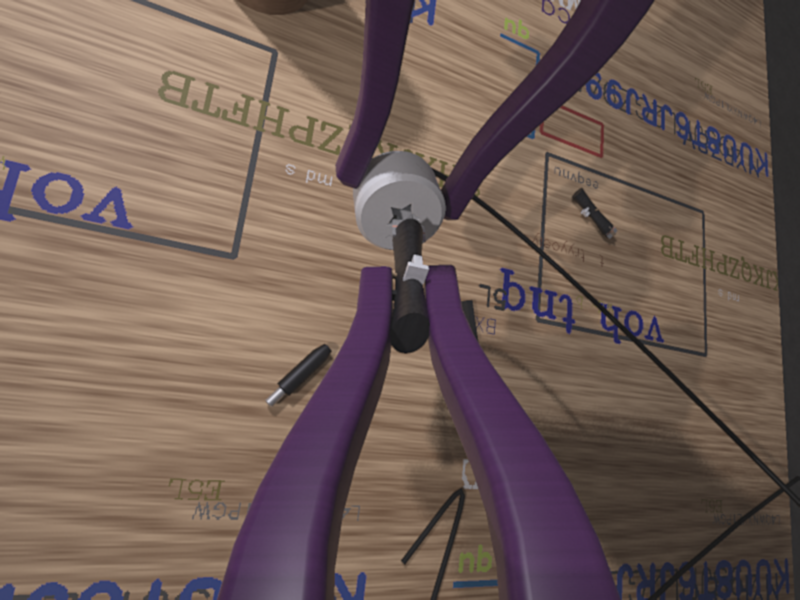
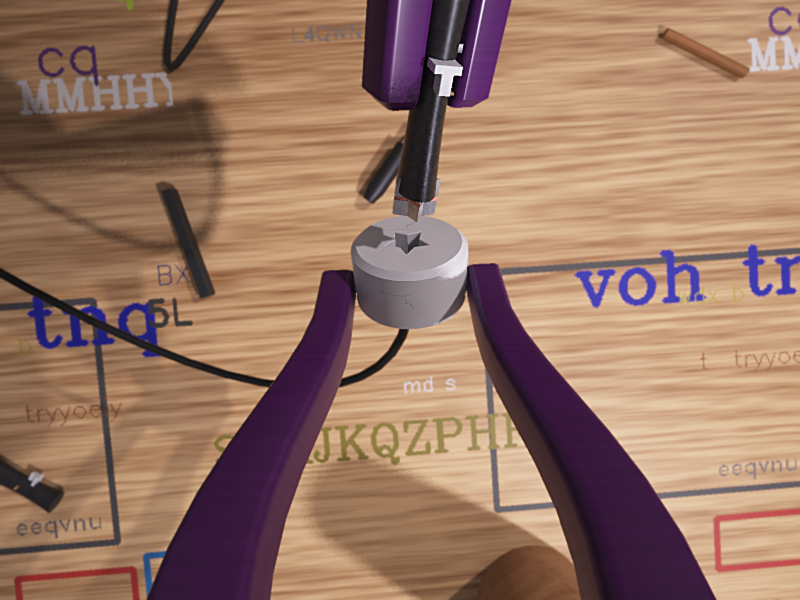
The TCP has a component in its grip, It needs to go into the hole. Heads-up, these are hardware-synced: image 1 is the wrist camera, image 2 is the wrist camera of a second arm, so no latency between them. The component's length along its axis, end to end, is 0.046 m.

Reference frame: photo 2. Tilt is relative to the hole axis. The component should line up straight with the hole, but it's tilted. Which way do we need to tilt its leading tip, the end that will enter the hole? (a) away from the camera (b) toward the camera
b

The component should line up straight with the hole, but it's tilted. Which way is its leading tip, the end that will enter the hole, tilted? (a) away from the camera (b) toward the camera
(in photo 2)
a

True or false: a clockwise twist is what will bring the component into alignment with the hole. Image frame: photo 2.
True

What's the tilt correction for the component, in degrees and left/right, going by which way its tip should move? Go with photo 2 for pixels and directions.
10° right

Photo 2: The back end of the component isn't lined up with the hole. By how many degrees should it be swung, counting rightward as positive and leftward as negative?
-10°

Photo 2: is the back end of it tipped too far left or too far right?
right

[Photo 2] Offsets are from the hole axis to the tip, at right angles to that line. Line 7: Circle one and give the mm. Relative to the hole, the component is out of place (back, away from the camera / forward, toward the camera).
Forward, toward the camera, 2.6 mm

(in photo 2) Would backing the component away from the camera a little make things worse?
No

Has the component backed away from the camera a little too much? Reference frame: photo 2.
No

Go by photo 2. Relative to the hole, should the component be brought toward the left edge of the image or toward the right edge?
It should be brought toward the left edge.
